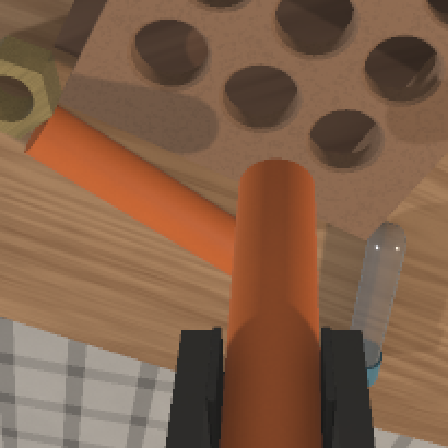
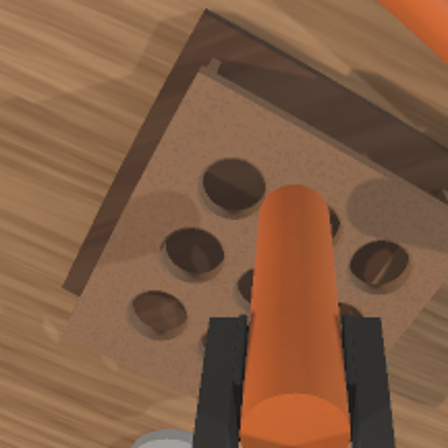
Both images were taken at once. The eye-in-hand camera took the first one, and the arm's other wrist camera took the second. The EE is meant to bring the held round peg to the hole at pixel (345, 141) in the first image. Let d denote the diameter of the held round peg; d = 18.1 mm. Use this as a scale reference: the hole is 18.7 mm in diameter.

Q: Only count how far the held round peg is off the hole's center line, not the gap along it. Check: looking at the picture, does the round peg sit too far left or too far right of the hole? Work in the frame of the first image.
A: Too far left
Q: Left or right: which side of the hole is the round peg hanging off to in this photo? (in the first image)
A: left
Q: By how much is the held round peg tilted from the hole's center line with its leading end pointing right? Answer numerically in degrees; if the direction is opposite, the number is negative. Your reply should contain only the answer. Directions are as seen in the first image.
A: 0.5
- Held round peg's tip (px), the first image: (276, 188)
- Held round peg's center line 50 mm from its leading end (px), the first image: (272, 356)
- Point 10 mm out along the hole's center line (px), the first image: (347, 166)
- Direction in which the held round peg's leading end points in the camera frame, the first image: [0.01, -0.72, 0.70]
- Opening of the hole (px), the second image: (232, 191)
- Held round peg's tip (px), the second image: (294, 216)
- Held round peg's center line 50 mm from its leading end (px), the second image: (294, 325)
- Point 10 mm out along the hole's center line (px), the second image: (229, 206)
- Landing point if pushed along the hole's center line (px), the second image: (294, 188)
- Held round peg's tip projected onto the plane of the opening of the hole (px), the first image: (277, 143)
